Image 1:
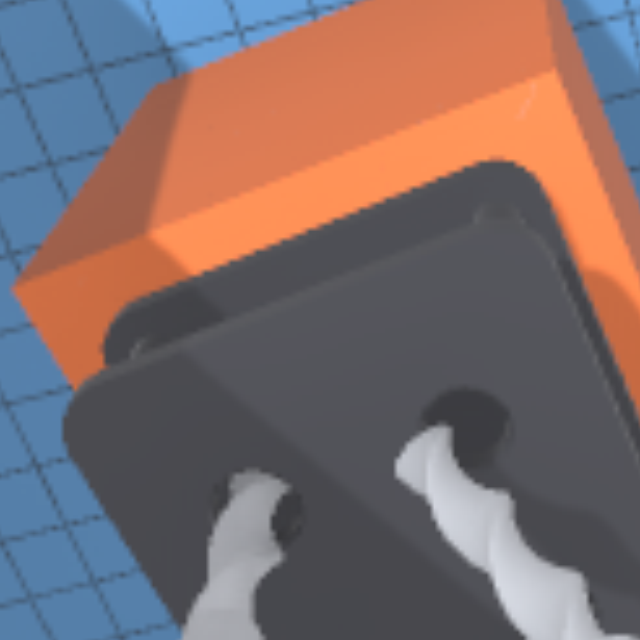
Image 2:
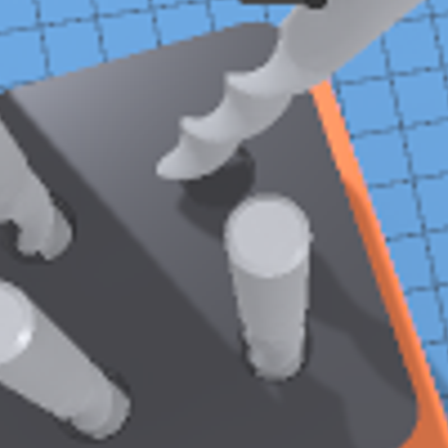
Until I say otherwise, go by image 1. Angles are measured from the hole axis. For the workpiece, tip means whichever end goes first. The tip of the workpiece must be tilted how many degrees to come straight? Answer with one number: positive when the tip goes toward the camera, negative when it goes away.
+3°
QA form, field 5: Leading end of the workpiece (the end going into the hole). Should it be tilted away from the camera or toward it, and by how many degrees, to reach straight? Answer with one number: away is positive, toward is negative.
-3°
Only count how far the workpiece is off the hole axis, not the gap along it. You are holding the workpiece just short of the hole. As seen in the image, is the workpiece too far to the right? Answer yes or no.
No
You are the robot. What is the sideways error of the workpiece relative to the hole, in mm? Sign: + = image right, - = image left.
-4.0 mm
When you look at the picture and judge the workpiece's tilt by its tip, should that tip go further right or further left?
The tip should go further right.
